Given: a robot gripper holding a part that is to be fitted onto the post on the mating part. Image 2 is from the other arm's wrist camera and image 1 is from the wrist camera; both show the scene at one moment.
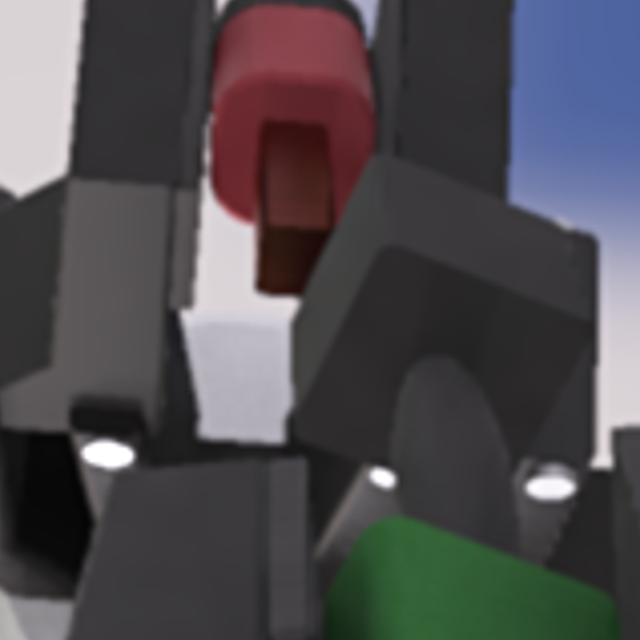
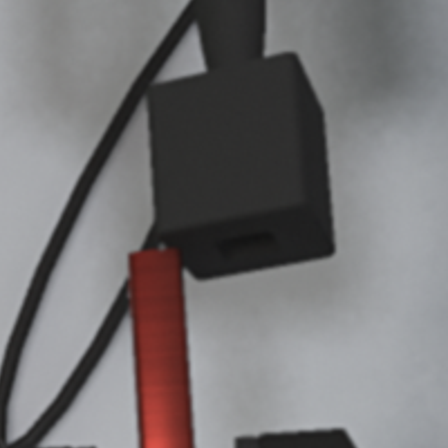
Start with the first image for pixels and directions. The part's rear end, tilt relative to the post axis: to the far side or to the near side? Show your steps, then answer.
If it were straight, the part would be seen about 23° from end-on
It's seen about 25° from end-on
Its rear end leans 25 - 23 = 2° to the far side, so its leading end points to the near side
Answer: Far side
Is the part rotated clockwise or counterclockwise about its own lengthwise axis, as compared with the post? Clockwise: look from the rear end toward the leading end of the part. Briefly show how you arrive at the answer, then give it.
Across its leading end, its midline runs from [328, 241] to [523, 318]
Matched to the post, that would run from [319, 271] to [534, 288]
So it's rolled about 18° clockwise
Answer: Clockwise
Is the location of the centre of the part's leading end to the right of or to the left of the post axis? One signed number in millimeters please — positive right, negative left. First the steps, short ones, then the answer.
Leading end at [426, 280], post at [295, 262]
Gap along the axis ≈ 0.8 mm
Pushed straight on, it lands at [426, 276]
Its miss has a component of 129.2 px right
Scale that way ≈ 13.84 px/mm
Offset = 129.2 / 13.84 = 9.3 mm
Answer: 9.3
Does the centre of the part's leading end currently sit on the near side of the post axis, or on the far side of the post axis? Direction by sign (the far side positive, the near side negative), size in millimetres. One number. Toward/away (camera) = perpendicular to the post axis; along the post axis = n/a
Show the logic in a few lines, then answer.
The first image: leading end at [426, 280], post at [295, 262]
The second image: leading end at [247, 246], post at [154, 261]
Let g be the gap along the axis, d the offset away from the first image's camera, and s the offset to the right in the first image
s ≈ 9.3 mm
In the first image it looks 1.7 mm out along the axis: 0.38 g + 0.92 d - 0.06 s = 1.7
In the second image it looks 0.7 mm out along the axis: 0.92 g + 0.38 d - 0.09 s = 0.7
Solving: g = 0.8 mm, d = 2.1 mm
Answer: 2.1
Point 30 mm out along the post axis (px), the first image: [301, 446]
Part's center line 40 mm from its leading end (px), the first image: [464, 568]
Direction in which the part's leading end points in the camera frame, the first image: [0.05, -0.54, 0.84]
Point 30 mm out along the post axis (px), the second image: [138, 1]
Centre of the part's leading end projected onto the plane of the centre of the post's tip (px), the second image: [248, 253]
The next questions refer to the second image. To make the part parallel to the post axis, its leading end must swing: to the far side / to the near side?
Near side
